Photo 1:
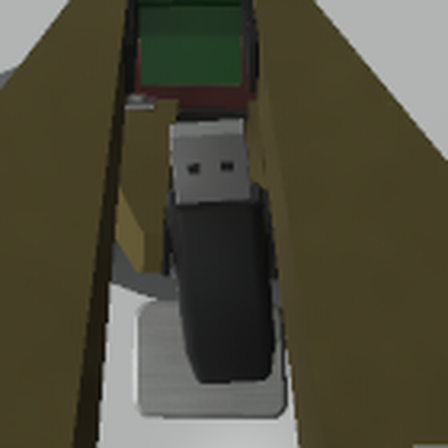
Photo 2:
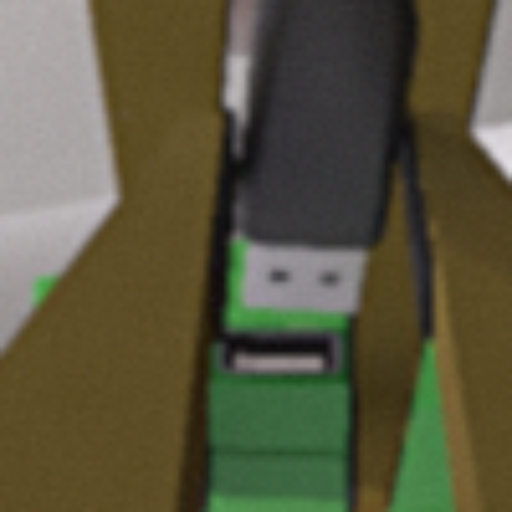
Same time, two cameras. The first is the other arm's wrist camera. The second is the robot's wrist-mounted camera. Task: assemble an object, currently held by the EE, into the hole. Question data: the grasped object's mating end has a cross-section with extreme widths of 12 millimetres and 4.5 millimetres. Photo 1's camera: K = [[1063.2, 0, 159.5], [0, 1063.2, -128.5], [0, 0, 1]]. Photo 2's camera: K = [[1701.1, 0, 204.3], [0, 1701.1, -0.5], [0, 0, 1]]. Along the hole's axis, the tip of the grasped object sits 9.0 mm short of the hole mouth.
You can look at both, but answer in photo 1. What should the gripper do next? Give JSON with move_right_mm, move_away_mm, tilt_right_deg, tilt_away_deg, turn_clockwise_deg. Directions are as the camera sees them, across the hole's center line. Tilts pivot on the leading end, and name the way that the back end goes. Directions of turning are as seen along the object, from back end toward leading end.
{"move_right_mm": -2.3, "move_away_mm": 0.7, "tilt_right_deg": -5, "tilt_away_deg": 0, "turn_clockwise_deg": 1}
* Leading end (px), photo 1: [207, 128]
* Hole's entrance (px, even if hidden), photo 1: [191, 74]
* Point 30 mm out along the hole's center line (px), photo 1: [194, 240]
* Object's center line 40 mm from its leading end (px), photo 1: [229, 339]
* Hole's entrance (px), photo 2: [278, 351]
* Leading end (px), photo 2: [299, 294]
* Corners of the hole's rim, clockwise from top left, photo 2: [224, 333], [333, 335], [333, 370], [222, 368]
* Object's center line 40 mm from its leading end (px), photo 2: [336, 19]
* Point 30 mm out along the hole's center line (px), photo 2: [276, 164]
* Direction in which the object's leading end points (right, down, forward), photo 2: [-0.05, 0.75, 0.66]
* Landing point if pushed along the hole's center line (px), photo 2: [299, 346]
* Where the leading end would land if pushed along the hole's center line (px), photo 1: [206, 76]
